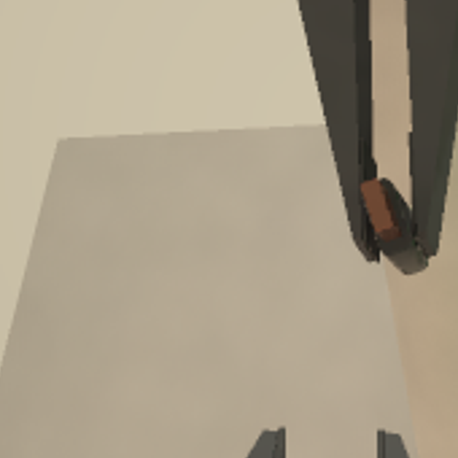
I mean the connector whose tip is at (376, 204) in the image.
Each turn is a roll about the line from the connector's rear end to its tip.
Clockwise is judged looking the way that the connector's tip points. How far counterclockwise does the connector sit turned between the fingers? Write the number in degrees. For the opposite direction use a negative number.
-15

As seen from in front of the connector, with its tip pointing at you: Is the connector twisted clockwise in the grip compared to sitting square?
No

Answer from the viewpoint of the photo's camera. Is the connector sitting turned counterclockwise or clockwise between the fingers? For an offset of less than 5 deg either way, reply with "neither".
Counterclockwise

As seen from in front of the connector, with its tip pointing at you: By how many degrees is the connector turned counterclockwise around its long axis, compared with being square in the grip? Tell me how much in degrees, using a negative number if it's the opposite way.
15
